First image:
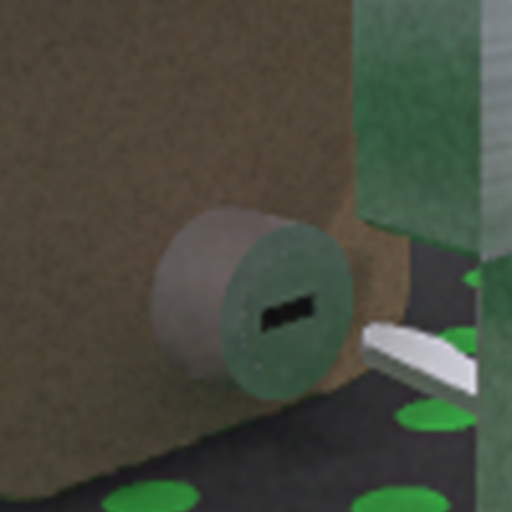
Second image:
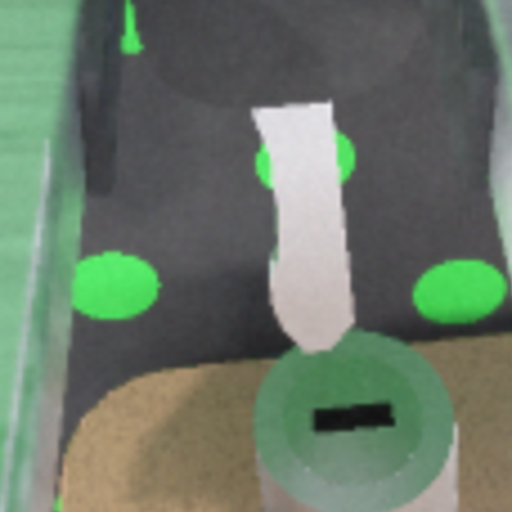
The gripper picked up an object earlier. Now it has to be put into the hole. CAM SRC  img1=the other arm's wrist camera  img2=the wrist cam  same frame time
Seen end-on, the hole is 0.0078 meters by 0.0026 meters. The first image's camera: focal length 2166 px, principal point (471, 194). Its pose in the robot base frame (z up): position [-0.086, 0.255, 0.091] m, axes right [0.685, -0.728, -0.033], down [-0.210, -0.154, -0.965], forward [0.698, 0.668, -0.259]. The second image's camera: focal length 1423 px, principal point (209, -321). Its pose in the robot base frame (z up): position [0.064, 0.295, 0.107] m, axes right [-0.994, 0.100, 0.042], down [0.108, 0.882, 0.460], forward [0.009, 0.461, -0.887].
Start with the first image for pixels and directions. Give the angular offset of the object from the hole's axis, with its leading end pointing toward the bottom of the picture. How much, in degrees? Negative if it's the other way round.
-7
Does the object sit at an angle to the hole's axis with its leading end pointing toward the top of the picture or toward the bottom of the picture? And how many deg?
up, 7 degrees
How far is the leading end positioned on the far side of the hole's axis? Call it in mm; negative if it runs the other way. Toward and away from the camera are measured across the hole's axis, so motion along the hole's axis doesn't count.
3.1
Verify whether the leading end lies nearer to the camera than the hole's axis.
no
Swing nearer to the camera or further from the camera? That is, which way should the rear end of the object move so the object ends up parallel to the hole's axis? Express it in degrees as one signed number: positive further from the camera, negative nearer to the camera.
-4
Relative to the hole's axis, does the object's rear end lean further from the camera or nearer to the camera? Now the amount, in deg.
further, 4 degrees
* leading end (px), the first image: (369, 335)
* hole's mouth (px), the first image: (288, 312)
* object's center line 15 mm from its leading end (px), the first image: (474, 384)
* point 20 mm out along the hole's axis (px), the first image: (421, 350)
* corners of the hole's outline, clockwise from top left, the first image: (260, 309), (314, 291), (316, 314), (261, 333)
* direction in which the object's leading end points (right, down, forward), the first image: [-0.73, -0.29, 0.62]
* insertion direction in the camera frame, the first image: [-0.73, -0.15, 0.67]
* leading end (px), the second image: (316, 342)
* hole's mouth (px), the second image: (352, 417)
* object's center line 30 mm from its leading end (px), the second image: (284, 71)
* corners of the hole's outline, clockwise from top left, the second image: (310, 409), (391, 401), (395, 426), (313, 434)
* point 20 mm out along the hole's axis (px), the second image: (340, 274)
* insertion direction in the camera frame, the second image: [0.10, 0.88, 0.46]
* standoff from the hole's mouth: 9.5 mm
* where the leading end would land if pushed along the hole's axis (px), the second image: (322, 407)
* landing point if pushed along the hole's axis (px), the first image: (308, 318)
